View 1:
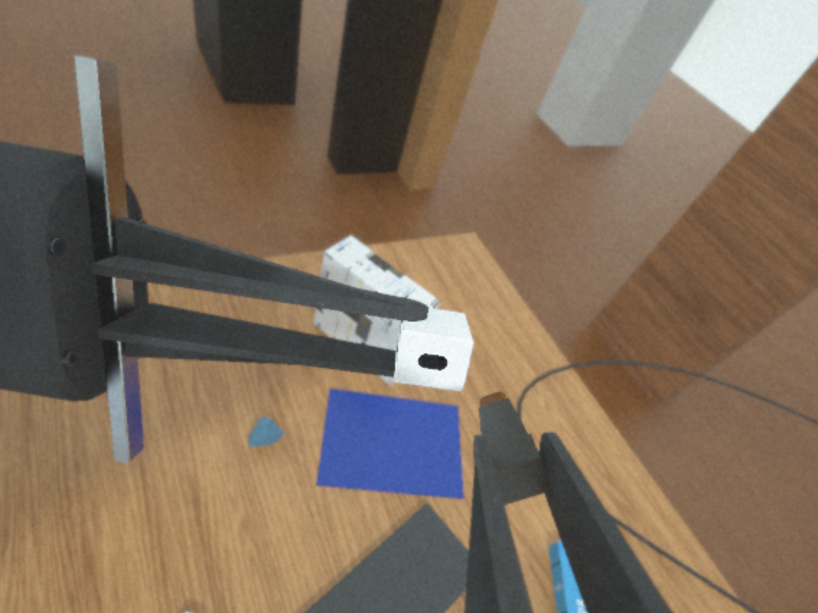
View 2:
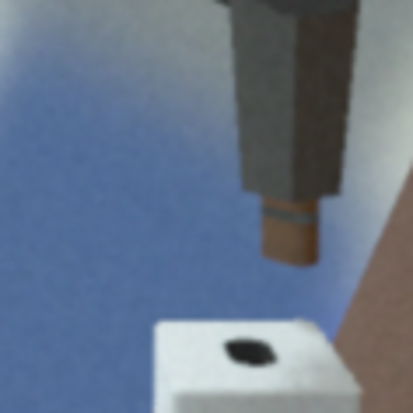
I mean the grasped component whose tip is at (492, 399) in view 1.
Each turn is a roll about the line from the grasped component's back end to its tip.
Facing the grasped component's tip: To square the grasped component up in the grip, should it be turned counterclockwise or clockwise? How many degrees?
Counterclockwise, 17°
